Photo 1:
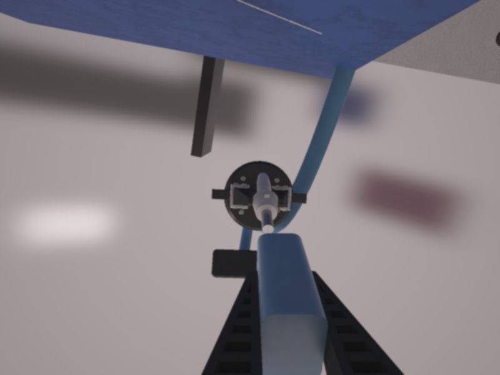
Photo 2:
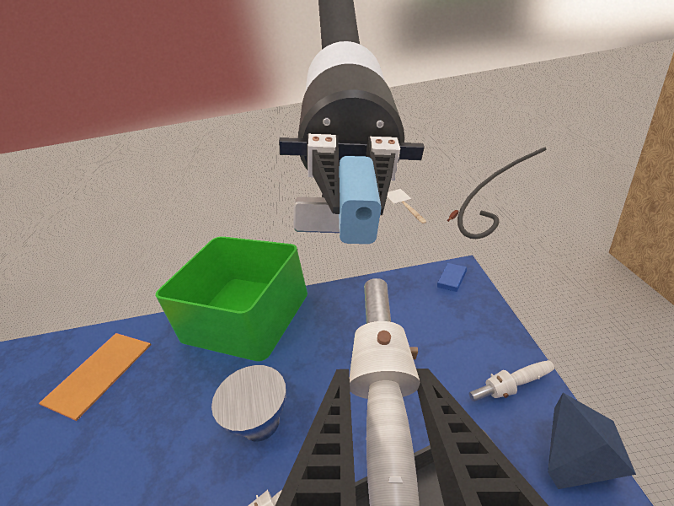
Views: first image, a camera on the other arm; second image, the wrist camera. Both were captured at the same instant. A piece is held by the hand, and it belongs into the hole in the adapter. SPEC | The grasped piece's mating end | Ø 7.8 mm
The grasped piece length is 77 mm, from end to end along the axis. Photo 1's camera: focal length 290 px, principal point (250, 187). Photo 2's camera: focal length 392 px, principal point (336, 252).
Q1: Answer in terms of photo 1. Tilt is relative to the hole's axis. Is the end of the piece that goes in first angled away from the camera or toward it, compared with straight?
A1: away
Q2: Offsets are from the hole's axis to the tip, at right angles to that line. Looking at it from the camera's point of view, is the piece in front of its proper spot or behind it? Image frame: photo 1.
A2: behind
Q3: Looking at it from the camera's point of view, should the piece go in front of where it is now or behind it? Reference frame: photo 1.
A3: front
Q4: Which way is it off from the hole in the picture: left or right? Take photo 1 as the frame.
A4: Left
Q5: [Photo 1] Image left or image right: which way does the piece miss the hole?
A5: Image left
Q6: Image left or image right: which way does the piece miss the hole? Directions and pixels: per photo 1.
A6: Image left
